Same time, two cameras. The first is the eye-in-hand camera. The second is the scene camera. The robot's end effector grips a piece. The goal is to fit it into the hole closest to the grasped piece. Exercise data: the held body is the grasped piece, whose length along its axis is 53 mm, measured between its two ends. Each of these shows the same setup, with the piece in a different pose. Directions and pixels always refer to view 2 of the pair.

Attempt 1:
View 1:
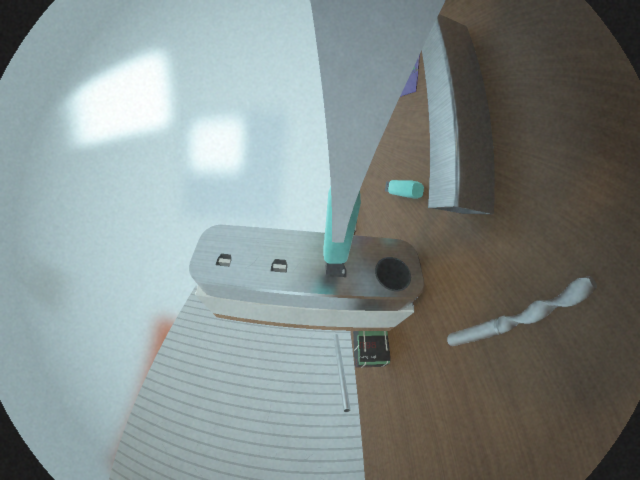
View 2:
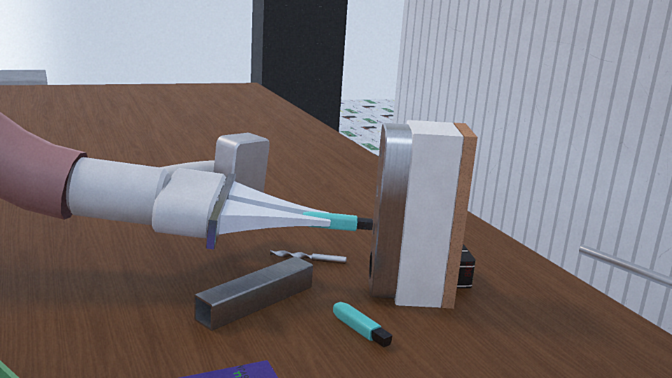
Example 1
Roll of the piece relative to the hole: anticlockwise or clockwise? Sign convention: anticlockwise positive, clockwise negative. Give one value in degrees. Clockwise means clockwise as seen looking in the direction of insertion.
6
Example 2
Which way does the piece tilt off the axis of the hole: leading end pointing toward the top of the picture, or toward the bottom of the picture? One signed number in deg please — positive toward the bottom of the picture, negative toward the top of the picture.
2
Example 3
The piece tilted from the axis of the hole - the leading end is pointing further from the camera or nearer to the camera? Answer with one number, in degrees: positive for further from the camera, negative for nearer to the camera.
2
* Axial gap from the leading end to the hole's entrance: 1.5 mm

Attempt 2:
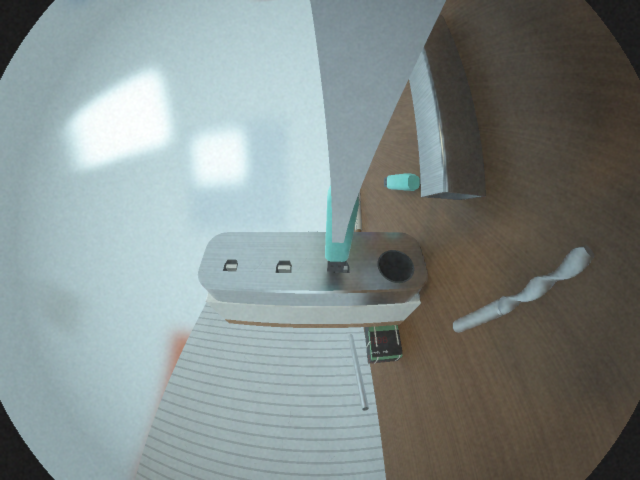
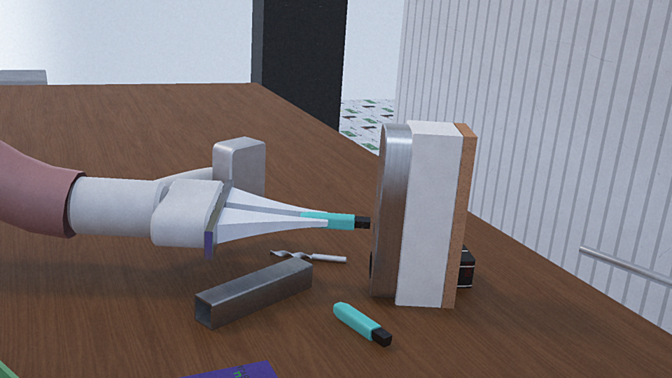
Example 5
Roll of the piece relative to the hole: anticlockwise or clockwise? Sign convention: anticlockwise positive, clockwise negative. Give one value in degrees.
-2
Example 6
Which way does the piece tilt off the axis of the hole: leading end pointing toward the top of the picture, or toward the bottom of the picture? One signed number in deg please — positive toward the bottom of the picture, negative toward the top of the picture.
1
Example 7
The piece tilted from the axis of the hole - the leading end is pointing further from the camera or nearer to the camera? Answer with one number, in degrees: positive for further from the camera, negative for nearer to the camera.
-3
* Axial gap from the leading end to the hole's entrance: 3.1 mm

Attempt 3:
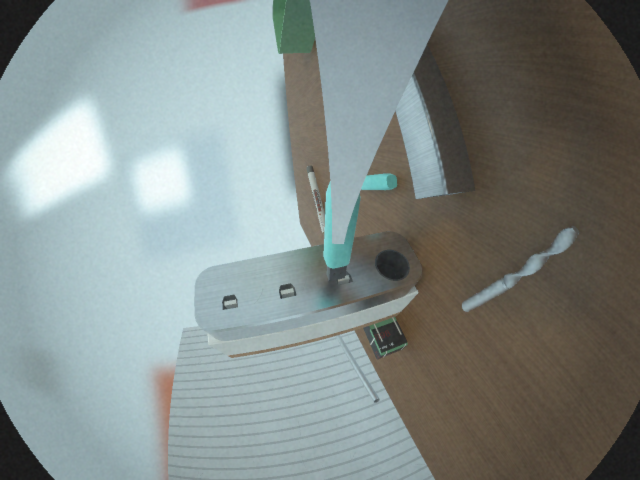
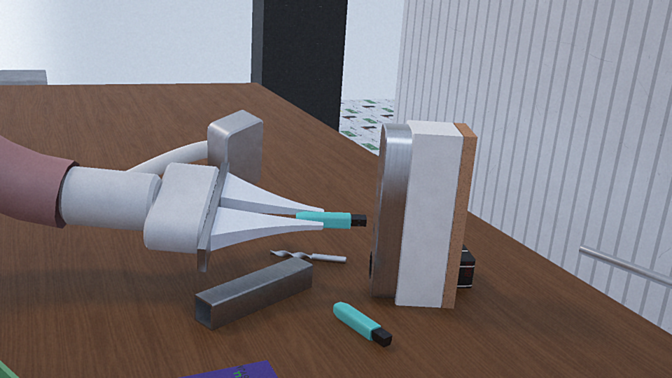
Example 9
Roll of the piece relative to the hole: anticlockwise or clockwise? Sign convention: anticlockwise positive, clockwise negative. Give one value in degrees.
-1
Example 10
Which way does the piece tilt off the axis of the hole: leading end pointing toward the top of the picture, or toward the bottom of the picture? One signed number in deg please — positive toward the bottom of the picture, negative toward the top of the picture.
-2
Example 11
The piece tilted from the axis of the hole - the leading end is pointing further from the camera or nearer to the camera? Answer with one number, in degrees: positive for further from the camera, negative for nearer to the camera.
4
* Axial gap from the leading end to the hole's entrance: 6.5 mm
